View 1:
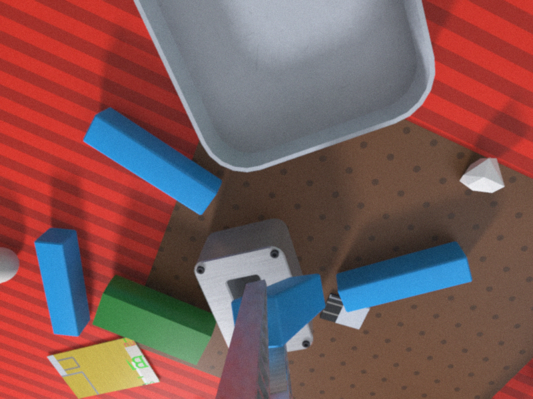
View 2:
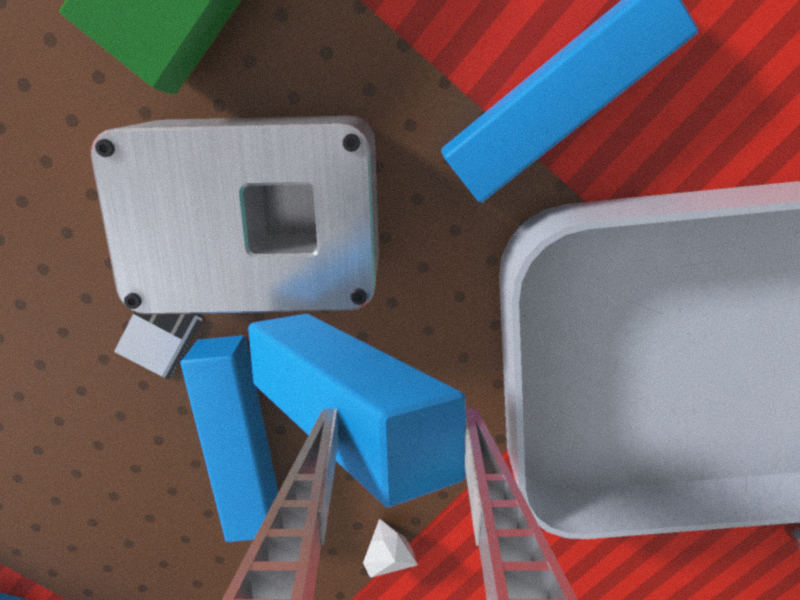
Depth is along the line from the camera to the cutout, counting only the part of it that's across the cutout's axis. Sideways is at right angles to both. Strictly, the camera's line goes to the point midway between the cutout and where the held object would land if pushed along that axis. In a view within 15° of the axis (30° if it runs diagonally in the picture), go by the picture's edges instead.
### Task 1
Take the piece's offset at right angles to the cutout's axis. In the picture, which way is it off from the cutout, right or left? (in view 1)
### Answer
right
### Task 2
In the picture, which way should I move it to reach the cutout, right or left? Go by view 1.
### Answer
left
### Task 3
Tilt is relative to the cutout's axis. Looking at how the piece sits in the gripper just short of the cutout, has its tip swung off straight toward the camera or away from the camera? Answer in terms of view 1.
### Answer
Its tip has swung 27.2° away from the camera.
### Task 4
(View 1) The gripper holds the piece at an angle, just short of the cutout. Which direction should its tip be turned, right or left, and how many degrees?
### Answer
Left, 17.1 degrees
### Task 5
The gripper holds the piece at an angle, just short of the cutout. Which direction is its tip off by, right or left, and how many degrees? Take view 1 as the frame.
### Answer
Right, 17.1 degrees
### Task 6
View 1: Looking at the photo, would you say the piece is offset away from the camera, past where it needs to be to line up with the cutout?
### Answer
No
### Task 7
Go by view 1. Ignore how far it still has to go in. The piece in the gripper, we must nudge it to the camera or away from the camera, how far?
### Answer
Away from the camera, 13.6 mm.
